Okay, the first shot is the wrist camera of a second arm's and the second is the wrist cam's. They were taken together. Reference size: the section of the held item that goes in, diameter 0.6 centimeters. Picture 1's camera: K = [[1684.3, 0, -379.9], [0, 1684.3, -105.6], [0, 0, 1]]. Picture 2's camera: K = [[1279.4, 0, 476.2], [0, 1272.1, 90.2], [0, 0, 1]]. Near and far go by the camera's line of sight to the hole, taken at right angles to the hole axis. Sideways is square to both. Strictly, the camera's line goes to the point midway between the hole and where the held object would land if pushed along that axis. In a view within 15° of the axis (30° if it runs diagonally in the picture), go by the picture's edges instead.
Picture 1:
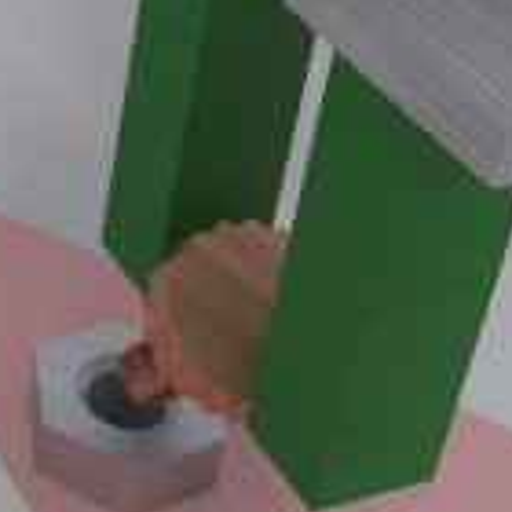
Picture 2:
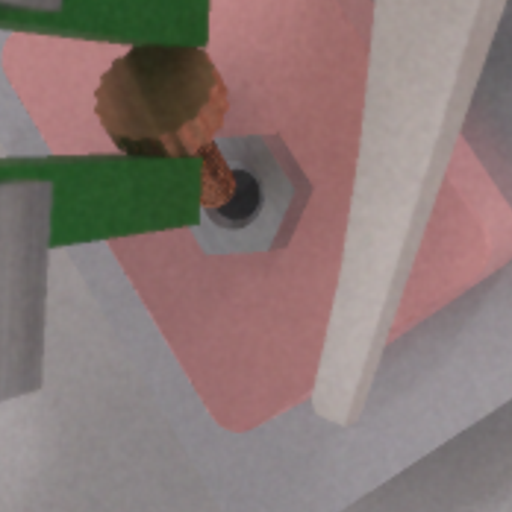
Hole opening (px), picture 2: [232, 195]
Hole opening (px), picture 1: [127, 391]
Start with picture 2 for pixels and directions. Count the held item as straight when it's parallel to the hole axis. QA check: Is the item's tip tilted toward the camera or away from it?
The tip is tilted 9° away from the camera.
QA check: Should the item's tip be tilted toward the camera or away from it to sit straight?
The tip should be tilted 9° toward the camera.
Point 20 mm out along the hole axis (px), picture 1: [159, 216]
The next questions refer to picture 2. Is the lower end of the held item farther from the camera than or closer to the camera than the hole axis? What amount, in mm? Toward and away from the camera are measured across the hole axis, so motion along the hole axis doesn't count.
1 mm farther
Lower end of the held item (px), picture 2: [214, 189]
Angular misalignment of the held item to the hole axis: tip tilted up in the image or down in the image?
Down
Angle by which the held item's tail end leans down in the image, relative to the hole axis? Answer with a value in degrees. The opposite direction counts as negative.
-32
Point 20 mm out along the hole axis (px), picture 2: [156, 203]
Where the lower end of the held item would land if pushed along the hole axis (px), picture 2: [223, 188]
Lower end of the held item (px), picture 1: [149, 372]
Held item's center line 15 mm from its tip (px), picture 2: [176, 125]
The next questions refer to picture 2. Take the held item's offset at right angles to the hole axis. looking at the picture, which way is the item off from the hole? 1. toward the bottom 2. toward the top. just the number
2
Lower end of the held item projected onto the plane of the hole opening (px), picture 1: [145, 395]
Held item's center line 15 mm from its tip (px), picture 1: [218, 335]
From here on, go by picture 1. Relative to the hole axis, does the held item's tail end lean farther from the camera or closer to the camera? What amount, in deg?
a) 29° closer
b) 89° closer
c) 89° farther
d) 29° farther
a
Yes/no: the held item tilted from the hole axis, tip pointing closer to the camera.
No
